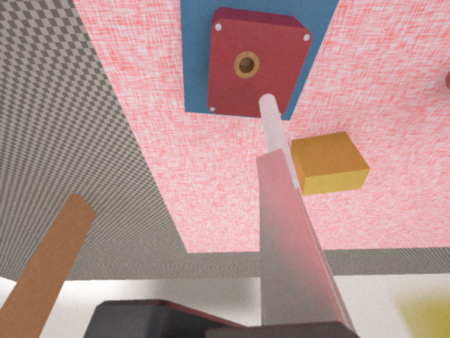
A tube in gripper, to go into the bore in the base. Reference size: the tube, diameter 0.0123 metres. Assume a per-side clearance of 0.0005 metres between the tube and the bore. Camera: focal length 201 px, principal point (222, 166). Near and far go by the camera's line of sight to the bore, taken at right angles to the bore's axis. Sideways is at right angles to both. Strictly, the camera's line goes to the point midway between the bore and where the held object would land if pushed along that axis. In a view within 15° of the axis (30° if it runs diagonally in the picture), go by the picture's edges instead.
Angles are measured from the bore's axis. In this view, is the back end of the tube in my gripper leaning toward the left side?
Yes
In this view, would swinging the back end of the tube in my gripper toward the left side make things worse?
Yes
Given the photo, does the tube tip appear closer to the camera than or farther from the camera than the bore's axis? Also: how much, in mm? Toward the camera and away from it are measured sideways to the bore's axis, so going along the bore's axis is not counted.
14.8 mm farther
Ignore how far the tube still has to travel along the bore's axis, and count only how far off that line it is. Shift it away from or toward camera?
Toward
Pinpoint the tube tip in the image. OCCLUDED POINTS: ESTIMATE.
(267, 101)
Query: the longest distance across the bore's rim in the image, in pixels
17
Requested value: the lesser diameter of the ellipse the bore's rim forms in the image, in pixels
15
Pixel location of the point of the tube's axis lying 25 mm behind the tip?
(271, 120)
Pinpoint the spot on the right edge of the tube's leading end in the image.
(275, 98)
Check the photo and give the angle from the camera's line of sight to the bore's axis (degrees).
22
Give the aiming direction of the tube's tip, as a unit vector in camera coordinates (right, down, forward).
[0.03, -0.74, 0.67]
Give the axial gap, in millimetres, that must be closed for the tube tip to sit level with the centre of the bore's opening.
40.9 mm
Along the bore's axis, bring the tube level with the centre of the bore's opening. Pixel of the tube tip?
(260, 78)
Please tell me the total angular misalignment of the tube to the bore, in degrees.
2
